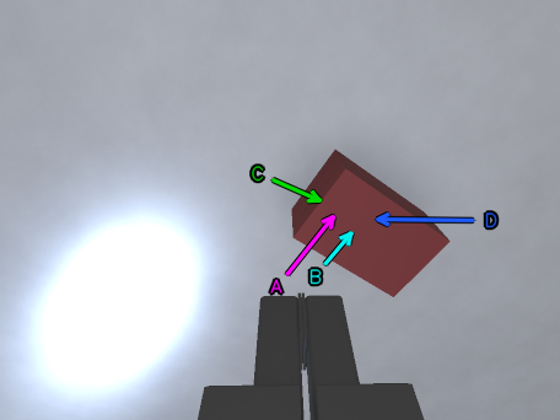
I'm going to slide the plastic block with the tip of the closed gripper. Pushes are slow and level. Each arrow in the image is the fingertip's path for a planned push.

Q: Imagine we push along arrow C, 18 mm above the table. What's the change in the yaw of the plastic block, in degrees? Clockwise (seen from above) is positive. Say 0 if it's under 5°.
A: 0
